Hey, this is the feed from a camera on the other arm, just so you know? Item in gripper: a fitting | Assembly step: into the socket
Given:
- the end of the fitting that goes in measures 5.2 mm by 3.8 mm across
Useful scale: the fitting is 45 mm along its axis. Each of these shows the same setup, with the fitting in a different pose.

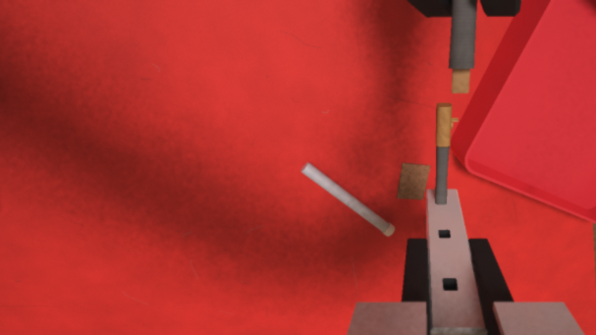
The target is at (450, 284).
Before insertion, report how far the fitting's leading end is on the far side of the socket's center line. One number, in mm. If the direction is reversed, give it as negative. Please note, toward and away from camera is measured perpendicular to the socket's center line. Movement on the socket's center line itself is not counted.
+4

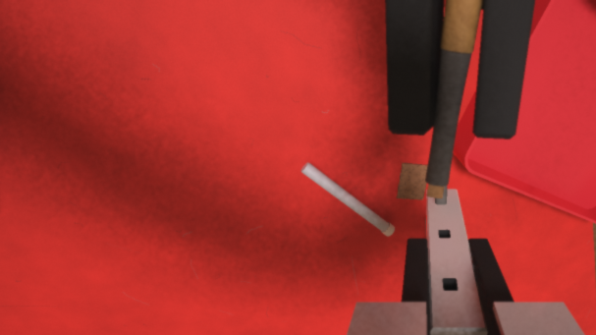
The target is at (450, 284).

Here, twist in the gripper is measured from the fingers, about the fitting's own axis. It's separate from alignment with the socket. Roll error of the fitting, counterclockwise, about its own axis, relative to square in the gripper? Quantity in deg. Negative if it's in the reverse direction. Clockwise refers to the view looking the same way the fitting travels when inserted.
+3

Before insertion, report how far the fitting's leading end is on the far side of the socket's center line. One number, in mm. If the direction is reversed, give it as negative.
-4

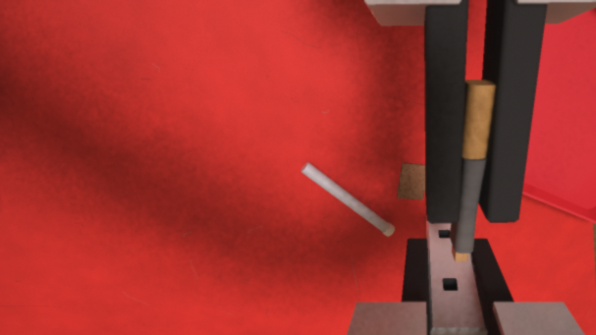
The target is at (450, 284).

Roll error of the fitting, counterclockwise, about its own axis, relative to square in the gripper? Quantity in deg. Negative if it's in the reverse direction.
+6

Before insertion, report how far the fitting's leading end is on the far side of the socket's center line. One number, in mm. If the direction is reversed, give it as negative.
0

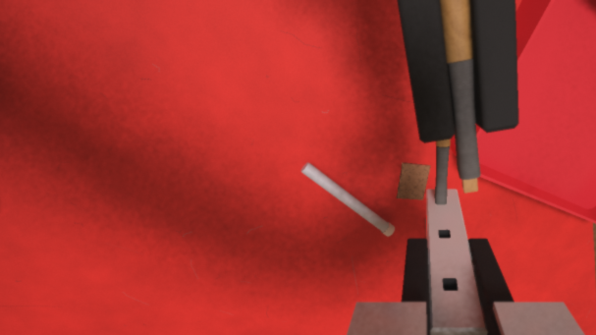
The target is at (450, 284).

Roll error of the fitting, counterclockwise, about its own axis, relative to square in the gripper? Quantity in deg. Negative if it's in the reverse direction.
0

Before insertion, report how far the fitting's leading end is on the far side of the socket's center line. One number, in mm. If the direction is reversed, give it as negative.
+5

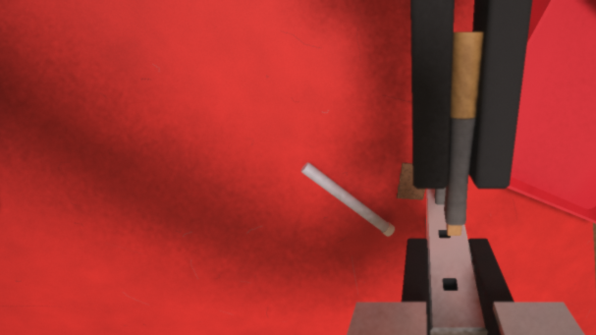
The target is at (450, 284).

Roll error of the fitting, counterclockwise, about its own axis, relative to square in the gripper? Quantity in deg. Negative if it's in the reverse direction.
0

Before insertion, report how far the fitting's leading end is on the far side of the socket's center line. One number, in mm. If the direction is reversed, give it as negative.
0

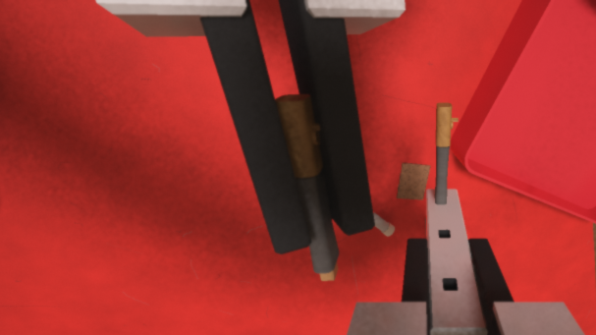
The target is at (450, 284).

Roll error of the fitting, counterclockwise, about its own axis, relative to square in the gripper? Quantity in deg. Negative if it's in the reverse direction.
-28

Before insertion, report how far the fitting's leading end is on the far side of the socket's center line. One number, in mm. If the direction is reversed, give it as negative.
-2

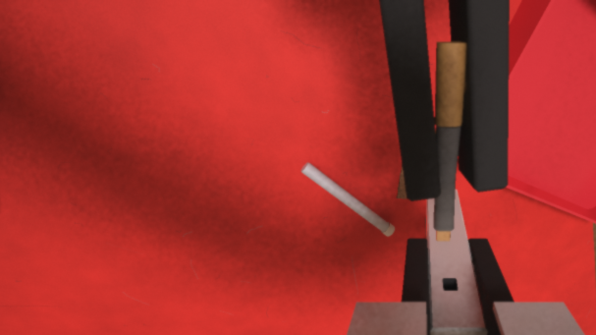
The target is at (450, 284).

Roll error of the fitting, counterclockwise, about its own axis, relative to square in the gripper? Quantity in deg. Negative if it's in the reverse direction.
-8

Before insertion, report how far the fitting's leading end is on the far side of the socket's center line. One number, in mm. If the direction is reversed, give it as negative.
0
